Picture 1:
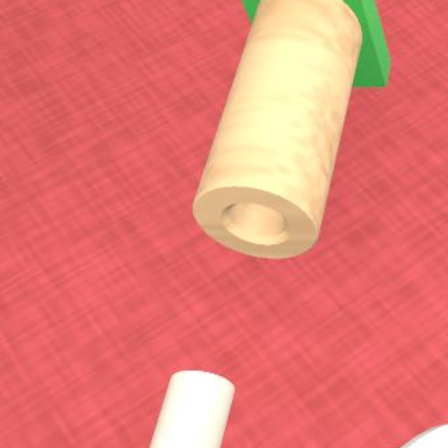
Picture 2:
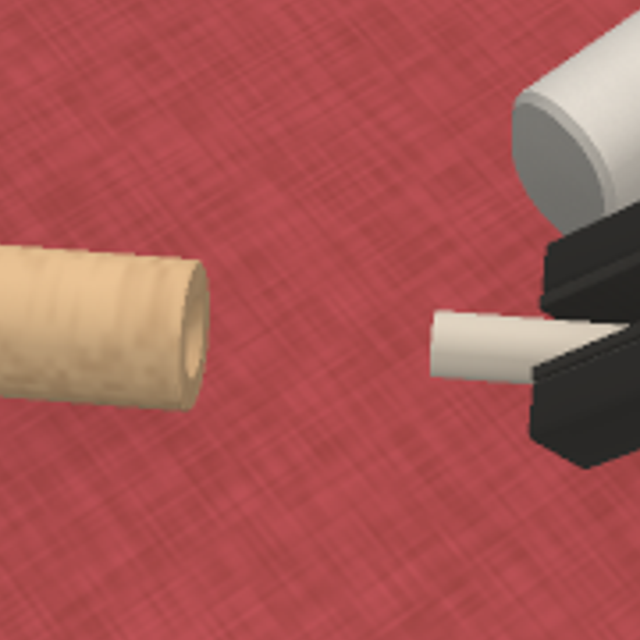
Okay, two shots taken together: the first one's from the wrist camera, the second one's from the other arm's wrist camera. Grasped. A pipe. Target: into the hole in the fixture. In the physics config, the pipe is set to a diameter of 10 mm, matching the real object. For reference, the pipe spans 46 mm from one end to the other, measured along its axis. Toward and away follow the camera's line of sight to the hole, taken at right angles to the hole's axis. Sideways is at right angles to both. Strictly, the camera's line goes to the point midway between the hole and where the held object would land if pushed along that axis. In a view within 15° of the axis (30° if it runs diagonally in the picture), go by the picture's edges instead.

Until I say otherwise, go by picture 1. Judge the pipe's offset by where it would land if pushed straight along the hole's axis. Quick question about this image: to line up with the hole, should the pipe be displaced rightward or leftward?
It should be displaced rightward.
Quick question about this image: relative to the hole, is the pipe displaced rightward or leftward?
It's displaced leftward.
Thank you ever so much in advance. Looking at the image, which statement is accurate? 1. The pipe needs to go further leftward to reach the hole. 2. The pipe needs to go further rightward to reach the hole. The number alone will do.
2
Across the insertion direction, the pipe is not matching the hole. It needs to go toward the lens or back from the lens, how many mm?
Back from the lens, 2.8 mm.
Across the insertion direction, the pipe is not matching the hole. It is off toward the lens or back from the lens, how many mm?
Toward the lens, 2.8 mm.
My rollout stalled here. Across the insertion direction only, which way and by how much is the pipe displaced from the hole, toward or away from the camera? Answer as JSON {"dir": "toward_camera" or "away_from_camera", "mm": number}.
{"dir": "toward_camera", "mm": 2.8}
